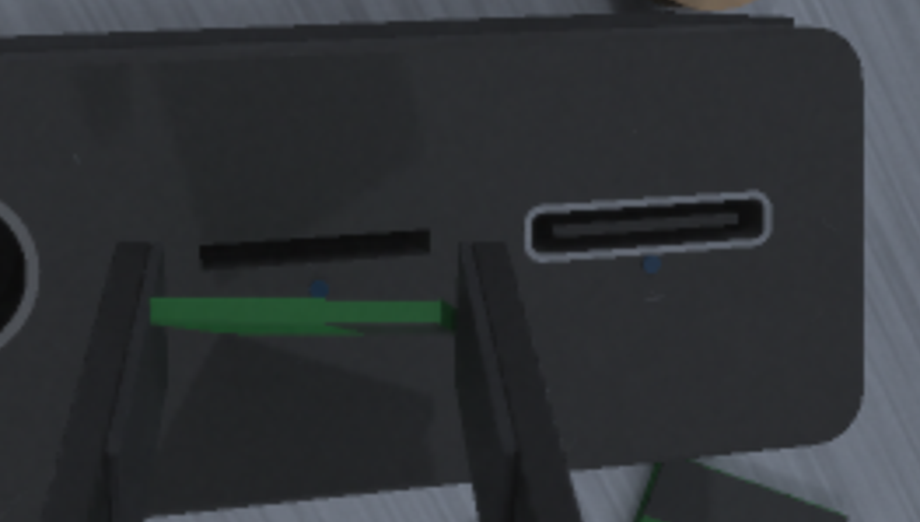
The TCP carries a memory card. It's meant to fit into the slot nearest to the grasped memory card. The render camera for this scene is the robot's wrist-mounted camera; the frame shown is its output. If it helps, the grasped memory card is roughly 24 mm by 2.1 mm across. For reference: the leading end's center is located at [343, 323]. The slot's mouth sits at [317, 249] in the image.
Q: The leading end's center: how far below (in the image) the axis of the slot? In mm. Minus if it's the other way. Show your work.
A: Leading end at [343, 323], slot at [317, 249]
Gap along the axis ≈ 7.2 mm
Pushed straight in, it lands at [325, 309]
Its miss has a component of 60.2 px toward the bottom of the picture
Scale that way ≈ 9.57 px/mm
Offset = 60.2 / 9.57 = 6.3 mm
Answer: 6.3
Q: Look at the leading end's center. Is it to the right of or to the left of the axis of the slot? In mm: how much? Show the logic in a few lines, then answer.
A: Leading end at [343, 323], slot at [317, 249]
Gap along the axis ≈ 7.2 mm
Pushed straight in, it lands at [325, 309]
Its miss has a component of 8.0 px to the right
Scale that way ≈ 9.36 px/mm
Offset = 8.0 / 9.36 = 0.9 mm
Answer: 0.9 mm right
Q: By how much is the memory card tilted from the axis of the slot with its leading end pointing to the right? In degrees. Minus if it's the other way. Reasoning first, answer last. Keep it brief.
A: Leading end at [343, 323]
30 mm back along its center line: [296, 312]
If it were straight, that would be at [439, 398]
The difference has a component of 133.0 px to the left
At about 11.73 px/mm, that's 133.0 / 11.73 = 11.3 mm
Its tail end leans asin(11.3 / 30) = 22° that way, so its leading end points to the right
Answer: 22
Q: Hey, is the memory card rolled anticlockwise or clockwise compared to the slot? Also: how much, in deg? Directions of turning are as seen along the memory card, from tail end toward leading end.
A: 3 degrees clockwise
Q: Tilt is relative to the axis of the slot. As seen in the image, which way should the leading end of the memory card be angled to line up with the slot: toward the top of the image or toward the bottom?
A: top
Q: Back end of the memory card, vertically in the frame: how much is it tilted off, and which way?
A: 14°, up
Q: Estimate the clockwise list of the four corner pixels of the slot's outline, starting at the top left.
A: [199, 245], [430, 229], [430, 254], [200, 271]
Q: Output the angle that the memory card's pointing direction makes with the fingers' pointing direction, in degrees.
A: 29
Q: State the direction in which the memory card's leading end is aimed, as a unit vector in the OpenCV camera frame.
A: [0.15, 0.17, 0.97]
